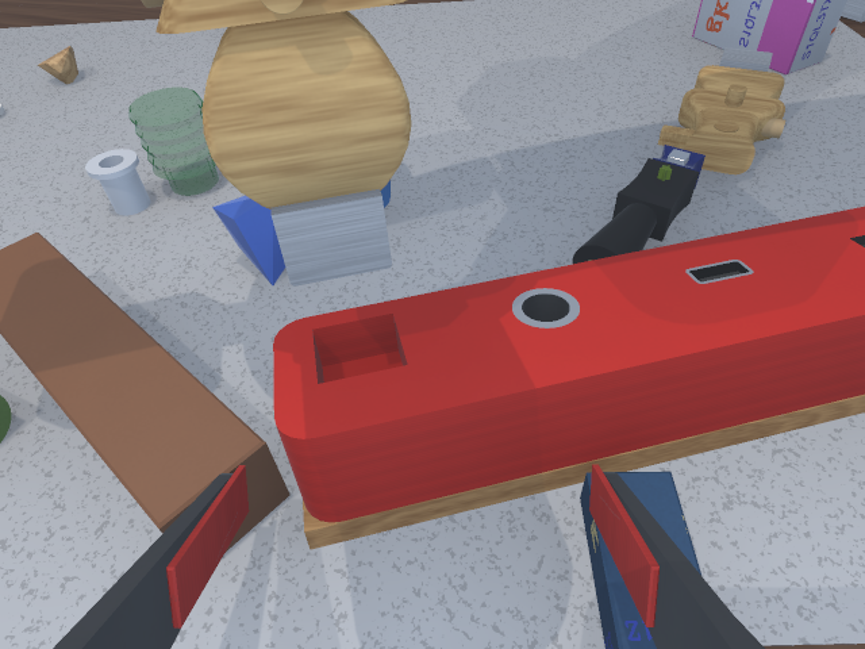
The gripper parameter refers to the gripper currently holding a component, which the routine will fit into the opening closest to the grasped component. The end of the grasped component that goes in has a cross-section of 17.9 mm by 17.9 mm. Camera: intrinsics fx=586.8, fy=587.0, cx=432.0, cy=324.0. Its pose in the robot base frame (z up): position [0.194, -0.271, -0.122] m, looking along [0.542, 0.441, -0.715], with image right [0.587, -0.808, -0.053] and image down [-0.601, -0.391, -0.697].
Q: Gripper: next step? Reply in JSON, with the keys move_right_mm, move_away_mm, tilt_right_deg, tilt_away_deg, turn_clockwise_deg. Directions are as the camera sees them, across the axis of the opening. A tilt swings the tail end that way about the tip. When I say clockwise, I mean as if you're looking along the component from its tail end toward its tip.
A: {"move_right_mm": 0.0, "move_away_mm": 0.0, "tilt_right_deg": 0, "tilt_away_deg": 0, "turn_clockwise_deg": 0}

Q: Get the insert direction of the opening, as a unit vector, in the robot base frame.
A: [-0.09, -0.10, -0.99]

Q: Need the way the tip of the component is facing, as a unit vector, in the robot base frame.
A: [-0.09, -0.10, -0.99]

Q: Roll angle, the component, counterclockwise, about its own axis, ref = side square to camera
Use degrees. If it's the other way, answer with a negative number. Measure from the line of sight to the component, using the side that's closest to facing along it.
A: -1

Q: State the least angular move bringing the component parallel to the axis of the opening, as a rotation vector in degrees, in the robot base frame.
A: [0, 0, 0]
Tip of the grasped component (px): (338, 253)
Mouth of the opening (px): (357, 346)
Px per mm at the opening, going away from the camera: 3.0
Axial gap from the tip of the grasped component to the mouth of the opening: 22.8 mm
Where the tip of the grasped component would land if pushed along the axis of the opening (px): (357, 346)
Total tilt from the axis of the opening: 0°
